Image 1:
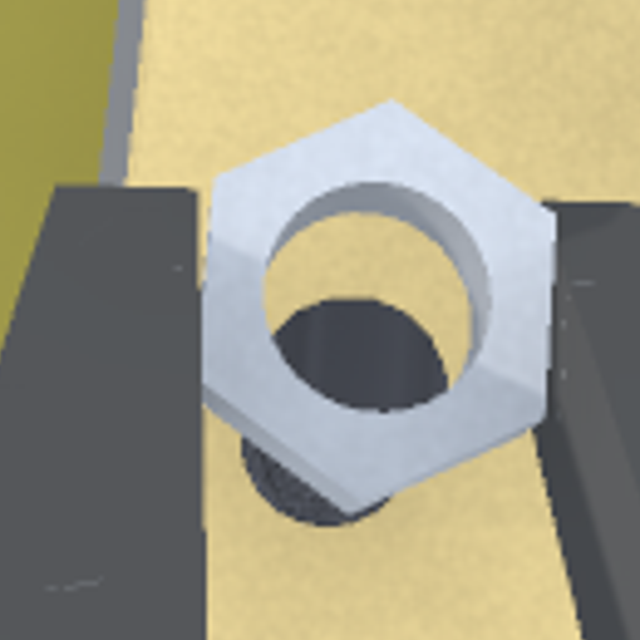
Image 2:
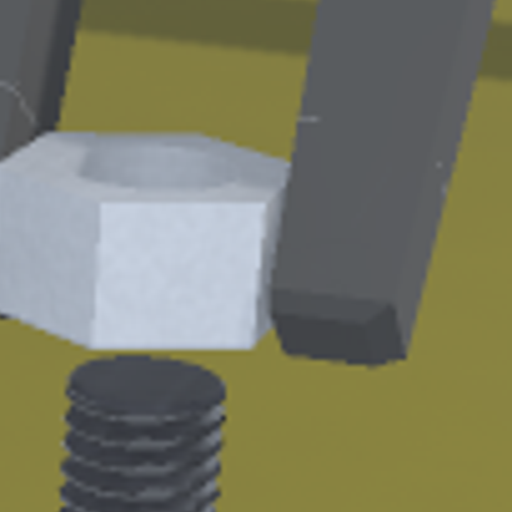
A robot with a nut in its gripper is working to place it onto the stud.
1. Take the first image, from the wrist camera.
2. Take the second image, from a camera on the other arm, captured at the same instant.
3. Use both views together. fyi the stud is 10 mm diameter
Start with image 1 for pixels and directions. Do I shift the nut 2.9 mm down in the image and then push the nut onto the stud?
Yes. It's already straight, so go ahead.
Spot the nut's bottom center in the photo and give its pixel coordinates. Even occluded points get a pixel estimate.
(363, 320)
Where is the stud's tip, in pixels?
(354, 392)
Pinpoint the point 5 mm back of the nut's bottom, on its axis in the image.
(371, 306)
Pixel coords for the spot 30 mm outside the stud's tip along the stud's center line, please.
(406, 308)
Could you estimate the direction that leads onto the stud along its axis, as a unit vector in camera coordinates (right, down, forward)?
[0.03, 0.35, 0.94]
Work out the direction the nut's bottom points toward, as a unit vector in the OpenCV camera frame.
[0.03, 0.35, 0.94]
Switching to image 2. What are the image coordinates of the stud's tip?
(147, 379)
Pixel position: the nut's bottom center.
(141, 308)
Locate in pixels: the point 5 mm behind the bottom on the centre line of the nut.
(147, 225)
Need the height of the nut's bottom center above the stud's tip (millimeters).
5.2 mm
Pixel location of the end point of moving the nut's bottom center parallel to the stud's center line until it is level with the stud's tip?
(135, 393)
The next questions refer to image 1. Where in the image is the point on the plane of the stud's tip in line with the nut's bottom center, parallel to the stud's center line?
(355, 334)
